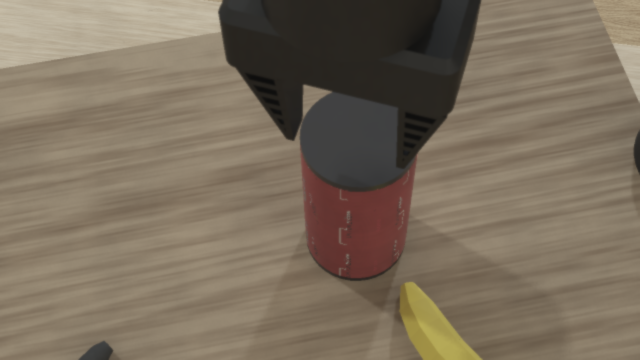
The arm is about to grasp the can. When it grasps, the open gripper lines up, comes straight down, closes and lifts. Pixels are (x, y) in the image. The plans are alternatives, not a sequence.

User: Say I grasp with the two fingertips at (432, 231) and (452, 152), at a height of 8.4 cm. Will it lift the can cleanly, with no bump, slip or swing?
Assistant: No

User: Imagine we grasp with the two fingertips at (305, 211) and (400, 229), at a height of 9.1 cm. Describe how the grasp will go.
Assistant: It slips out as the fingers close.
